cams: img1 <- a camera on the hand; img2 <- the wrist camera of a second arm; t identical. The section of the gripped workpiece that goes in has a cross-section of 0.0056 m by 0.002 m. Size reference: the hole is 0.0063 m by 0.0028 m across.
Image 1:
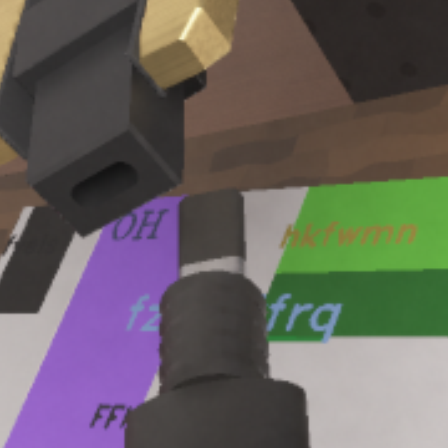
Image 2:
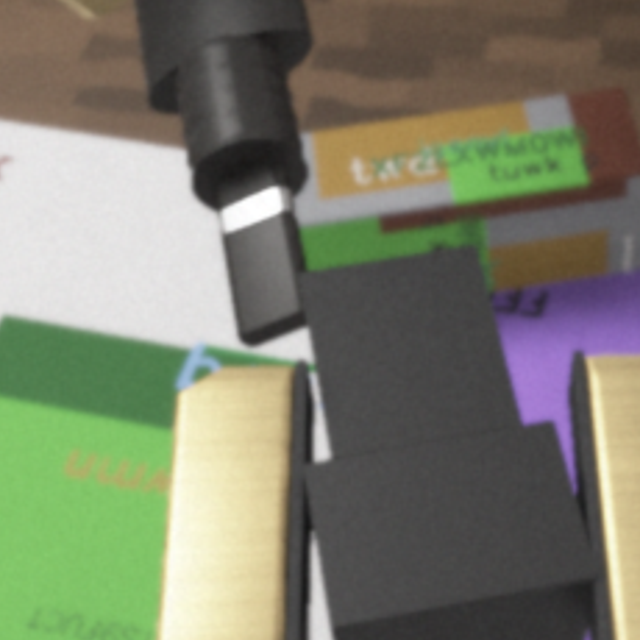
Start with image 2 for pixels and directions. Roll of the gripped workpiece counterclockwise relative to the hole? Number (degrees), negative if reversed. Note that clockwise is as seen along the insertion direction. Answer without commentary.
-20
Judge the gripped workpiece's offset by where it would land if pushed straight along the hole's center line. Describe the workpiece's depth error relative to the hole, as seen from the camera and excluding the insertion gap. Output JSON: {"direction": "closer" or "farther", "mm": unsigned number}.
{"direction": "farther", "mm": 4.8}
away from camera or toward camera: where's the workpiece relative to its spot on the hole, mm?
away from camera, 4.8 mm
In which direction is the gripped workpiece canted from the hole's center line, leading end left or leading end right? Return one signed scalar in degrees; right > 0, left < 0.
+1
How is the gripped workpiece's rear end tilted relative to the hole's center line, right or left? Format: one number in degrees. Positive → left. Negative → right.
+1
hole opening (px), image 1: (104, 185)
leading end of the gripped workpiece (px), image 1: (210, 201)
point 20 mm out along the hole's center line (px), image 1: (94, 360)
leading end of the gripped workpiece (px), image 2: (277, 329)
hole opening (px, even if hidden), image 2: (389, 290)
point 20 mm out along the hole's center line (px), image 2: (341, 64)
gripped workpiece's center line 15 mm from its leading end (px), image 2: (246, 158)
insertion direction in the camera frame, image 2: [0.21, 0.83, -0.52]
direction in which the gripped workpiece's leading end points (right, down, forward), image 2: [0.23, 0.84, -0.50]
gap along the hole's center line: 1.9 mm
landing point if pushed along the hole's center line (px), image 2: (281, 353)
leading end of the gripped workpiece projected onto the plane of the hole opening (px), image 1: (210, 186)
